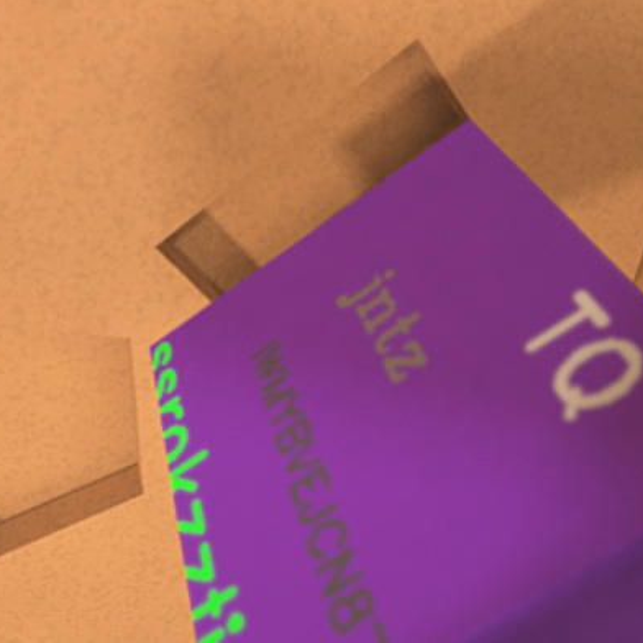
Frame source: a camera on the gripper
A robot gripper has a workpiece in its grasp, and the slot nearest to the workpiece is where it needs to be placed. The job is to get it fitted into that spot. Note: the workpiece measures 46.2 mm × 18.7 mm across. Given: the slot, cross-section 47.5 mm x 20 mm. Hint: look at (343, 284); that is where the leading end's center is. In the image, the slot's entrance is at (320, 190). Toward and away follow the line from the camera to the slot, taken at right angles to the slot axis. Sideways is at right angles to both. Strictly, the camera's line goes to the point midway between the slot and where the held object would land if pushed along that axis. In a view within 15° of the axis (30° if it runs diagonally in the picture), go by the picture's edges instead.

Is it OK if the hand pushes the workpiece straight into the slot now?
Not yet. Swing the workpiece's tail end 4° right, pivoting on its leading end. Move the workpiece 4.5 mm right and 3.1 mm to the far side. Then guide it straight in.

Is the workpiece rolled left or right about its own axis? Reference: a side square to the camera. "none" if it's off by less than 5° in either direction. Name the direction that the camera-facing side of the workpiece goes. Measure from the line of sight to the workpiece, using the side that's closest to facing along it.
left
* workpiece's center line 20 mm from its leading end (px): (401, 398)
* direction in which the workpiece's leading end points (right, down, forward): [-0.17, -0.50, 0.85]
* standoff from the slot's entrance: 24.5 mm
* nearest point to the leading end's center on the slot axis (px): (385, 280)
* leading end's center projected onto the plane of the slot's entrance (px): (285, 193)
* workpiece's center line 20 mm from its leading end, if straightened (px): (412, 391)
